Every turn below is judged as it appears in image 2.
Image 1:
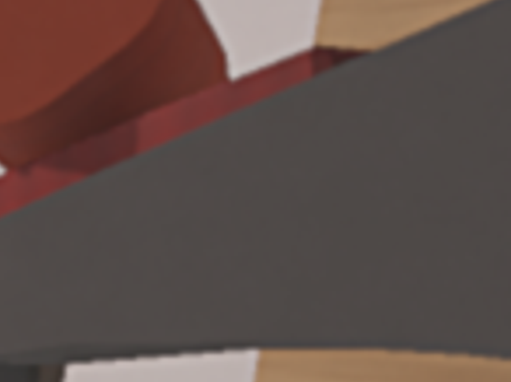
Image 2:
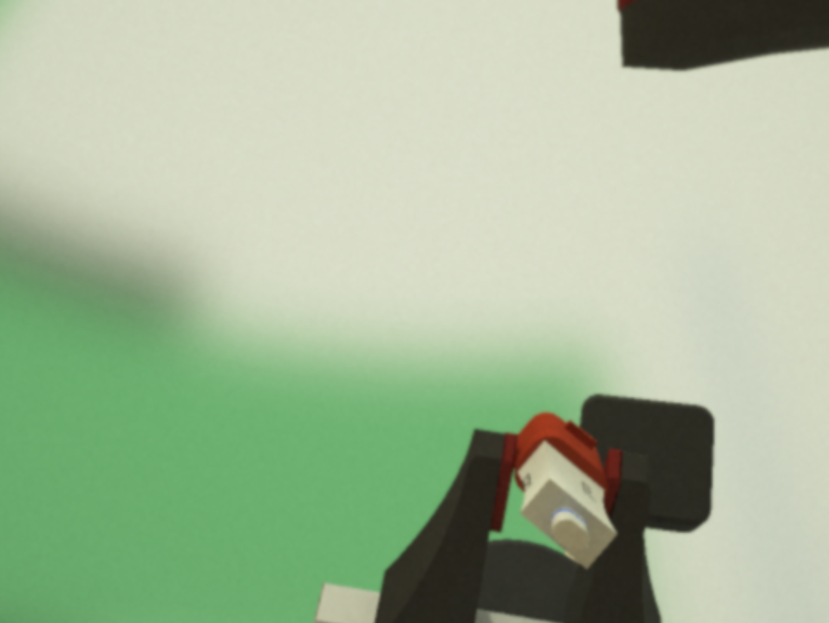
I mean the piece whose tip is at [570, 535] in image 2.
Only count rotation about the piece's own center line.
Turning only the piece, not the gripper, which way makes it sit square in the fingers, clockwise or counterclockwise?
counterclockwise

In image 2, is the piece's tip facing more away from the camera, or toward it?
toward
